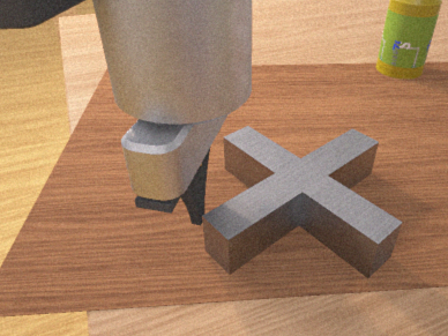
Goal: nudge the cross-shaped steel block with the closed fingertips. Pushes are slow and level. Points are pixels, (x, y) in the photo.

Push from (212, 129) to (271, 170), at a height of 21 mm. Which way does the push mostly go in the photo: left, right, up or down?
right

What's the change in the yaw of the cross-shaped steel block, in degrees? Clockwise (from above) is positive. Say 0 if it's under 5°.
0
